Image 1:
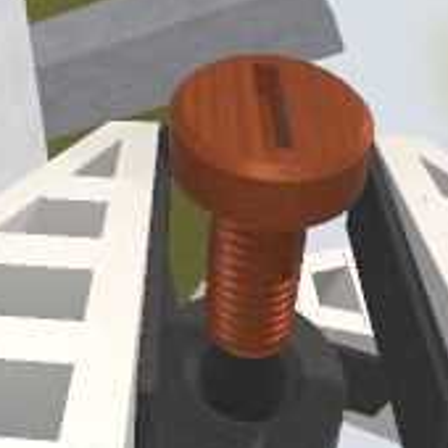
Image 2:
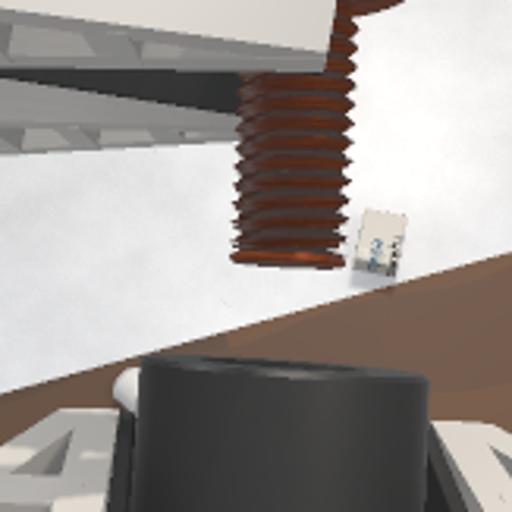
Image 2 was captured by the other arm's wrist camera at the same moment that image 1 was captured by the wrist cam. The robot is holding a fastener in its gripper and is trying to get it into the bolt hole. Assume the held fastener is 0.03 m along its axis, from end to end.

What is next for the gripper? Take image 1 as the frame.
It's lined up and straight, so push it straight in.
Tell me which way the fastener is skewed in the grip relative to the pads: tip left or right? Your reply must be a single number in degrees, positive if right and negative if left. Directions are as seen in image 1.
0
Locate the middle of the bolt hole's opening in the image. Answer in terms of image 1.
(243, 370)
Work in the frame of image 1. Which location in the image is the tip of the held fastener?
(247, 322)
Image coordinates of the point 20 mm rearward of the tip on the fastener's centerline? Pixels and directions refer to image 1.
(262, 186)
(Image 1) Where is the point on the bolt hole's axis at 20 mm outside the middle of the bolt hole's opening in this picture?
(257, 246)
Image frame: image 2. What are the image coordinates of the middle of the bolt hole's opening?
(281, 364)
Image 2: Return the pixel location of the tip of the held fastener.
(287, 265)
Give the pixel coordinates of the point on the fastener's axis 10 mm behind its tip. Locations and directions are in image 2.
(293, 146)
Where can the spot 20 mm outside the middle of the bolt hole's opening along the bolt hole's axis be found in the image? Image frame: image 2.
(294, 124)
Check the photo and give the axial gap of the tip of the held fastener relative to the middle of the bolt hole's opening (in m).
0.0082
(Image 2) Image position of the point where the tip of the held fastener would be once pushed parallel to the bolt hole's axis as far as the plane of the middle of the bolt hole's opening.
(281, 364)
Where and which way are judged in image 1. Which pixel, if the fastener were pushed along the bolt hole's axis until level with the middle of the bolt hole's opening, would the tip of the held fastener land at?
(242, 370)
